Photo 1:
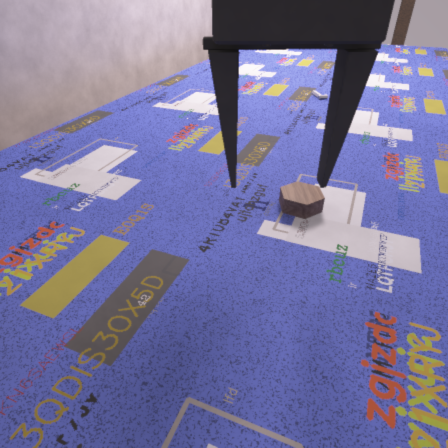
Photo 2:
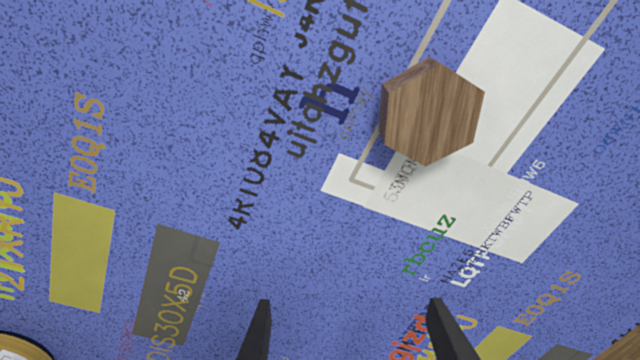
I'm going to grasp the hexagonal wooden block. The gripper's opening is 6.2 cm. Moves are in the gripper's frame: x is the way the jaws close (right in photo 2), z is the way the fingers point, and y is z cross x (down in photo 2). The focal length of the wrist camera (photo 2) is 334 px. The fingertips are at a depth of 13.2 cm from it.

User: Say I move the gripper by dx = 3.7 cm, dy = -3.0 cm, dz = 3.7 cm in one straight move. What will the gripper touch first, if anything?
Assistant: Nothing
